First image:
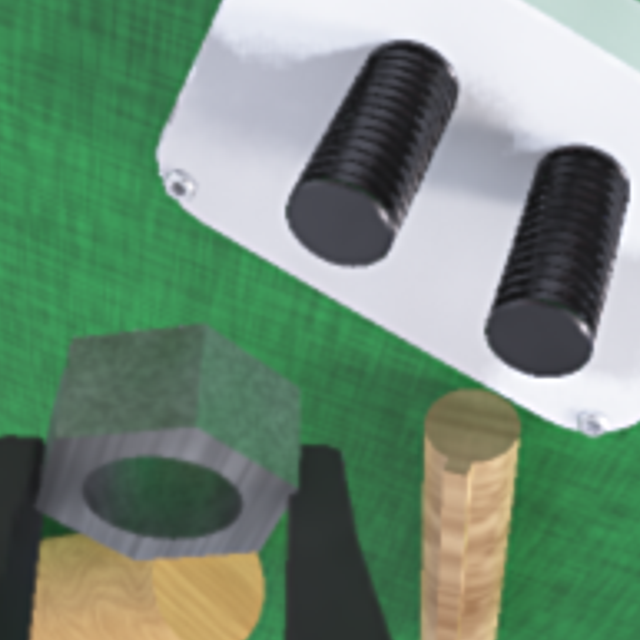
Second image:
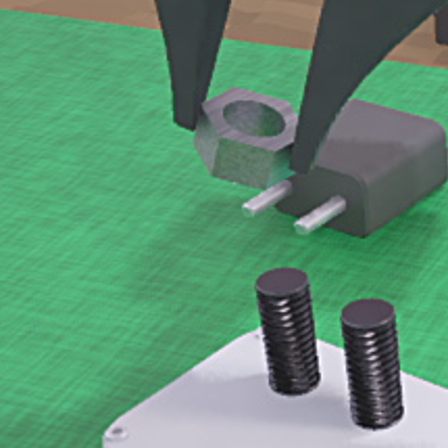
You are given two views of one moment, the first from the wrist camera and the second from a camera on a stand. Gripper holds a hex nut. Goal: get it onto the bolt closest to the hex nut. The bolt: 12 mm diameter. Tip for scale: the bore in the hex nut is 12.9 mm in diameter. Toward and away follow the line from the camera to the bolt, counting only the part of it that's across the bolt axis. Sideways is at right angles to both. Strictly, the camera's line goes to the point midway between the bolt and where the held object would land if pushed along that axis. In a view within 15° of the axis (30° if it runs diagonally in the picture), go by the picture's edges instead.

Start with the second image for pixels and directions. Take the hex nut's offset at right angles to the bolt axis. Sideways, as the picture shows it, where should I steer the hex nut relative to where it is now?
Further right
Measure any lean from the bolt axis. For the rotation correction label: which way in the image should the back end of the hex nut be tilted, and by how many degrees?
Left, 17°
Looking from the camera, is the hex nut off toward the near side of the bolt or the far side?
Far side
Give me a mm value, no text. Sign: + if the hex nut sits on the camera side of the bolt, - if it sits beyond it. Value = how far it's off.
-4
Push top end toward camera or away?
away
